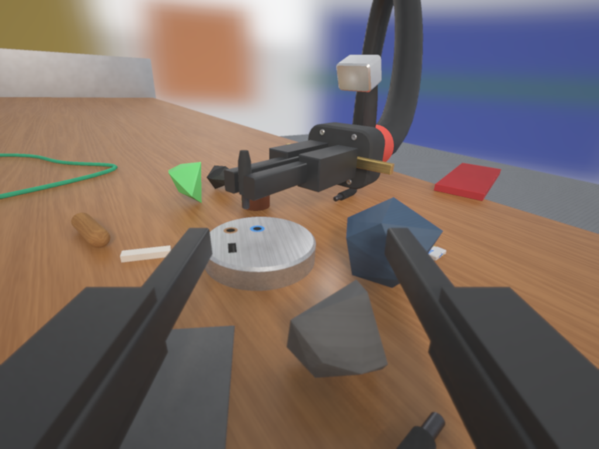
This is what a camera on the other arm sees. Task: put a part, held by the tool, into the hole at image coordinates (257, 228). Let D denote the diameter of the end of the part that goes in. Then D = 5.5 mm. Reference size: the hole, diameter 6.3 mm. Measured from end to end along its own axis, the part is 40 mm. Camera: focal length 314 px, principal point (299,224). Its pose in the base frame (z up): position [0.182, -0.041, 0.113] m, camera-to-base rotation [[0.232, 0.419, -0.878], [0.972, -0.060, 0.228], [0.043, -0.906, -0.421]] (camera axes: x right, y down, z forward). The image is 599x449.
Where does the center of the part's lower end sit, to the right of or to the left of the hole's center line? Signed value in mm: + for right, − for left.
-7.6
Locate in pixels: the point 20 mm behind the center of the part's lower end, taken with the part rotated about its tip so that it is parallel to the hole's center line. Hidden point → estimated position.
(245,180)
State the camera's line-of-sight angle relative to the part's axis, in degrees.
67.9
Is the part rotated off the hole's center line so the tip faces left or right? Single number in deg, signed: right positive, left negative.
0.0
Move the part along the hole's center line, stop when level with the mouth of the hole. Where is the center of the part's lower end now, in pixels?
(246,226)
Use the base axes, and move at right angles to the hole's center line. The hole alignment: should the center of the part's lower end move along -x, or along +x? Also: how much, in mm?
4.2 mm +x
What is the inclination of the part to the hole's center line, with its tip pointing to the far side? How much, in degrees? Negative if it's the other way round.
0.0
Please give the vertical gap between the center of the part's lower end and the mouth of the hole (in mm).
14.3
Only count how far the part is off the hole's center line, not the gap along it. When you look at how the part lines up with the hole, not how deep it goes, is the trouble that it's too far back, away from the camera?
Yes
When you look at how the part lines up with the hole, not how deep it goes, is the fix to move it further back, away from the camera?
No
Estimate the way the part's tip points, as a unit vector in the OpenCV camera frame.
[-0.04, 0.91, 0.42]
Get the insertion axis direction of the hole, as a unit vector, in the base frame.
[0.00, 0.00, -1.00]
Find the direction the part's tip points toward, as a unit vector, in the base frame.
[0.00, 0.00, -1.00]
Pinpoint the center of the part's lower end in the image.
(245,208)
